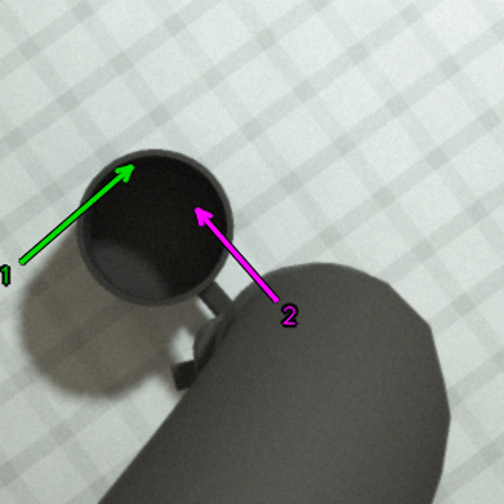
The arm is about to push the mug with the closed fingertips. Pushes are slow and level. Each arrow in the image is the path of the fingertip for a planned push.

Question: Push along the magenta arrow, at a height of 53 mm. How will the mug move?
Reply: It slides, and turns counterclockwise by about 20° (seen from above).
